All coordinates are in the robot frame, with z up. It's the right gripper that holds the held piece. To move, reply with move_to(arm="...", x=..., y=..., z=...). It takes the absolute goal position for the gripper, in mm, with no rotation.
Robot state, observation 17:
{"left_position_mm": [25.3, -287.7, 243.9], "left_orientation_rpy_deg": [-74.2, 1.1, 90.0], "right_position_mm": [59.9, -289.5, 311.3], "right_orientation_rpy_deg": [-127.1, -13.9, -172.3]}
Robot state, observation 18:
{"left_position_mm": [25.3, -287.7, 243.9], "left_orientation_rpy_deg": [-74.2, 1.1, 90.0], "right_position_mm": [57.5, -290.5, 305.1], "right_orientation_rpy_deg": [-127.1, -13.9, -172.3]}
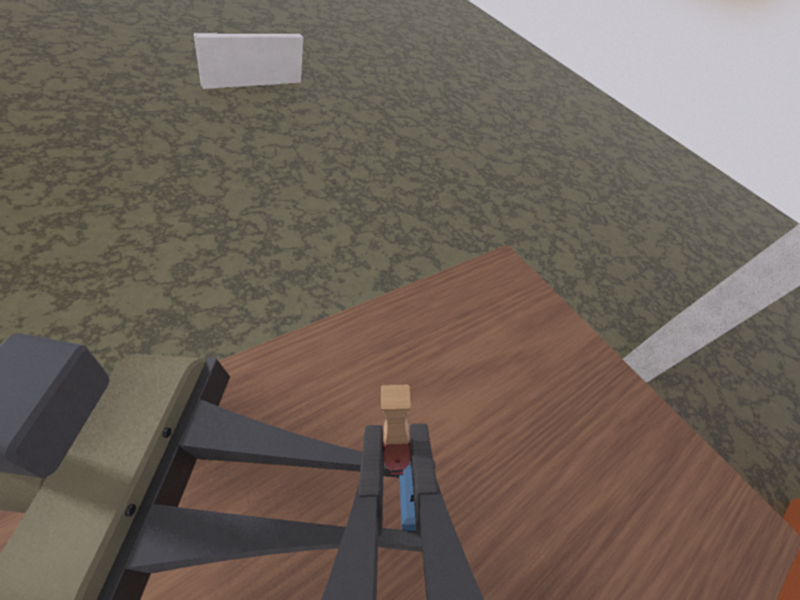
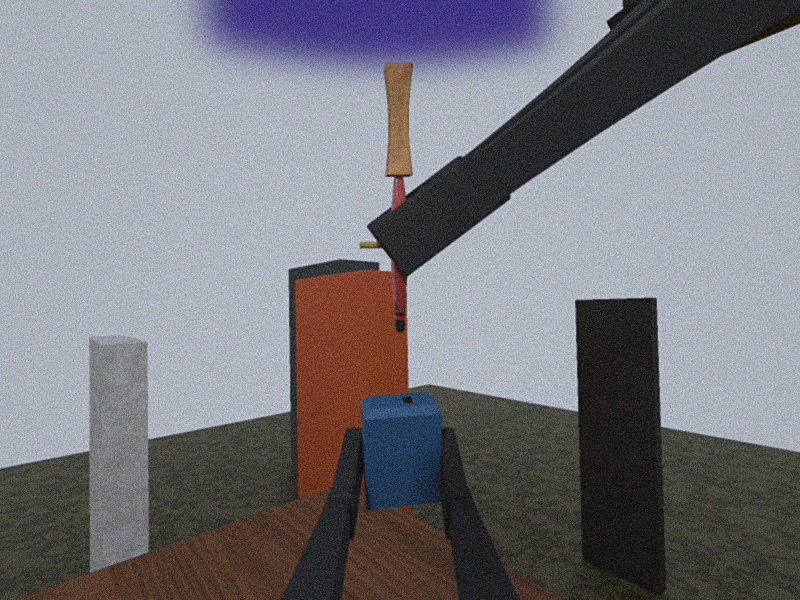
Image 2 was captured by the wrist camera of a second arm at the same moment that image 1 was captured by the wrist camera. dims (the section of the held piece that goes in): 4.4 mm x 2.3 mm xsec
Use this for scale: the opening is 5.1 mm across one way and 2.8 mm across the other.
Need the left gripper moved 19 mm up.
move_to(arm="left", x=25.3, y=-287.7, z=262.9)
